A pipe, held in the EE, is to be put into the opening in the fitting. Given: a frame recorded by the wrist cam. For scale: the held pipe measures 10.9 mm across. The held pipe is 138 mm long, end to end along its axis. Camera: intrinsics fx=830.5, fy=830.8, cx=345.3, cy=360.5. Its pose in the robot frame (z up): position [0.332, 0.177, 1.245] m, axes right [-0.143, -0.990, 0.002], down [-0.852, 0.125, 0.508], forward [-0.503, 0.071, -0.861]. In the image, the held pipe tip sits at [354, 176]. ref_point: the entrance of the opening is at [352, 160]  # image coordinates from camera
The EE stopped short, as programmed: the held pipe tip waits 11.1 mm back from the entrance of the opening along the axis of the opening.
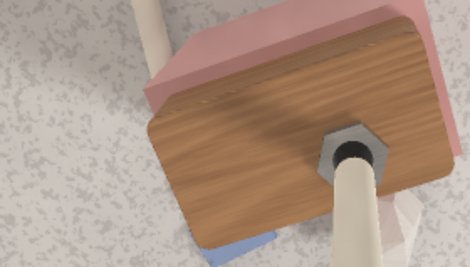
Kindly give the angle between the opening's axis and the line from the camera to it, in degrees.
17
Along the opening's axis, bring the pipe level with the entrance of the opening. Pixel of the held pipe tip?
[353, 164]
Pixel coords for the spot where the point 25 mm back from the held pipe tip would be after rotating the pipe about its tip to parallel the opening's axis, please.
[355, 209]
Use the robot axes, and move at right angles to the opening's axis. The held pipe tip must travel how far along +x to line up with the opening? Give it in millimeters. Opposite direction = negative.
1
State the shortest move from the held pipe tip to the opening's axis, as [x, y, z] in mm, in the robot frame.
[1.1, 0.2, 0.0]
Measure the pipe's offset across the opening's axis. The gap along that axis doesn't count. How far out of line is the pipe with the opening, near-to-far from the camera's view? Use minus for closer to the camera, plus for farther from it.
+1 mm
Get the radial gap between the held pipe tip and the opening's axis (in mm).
1
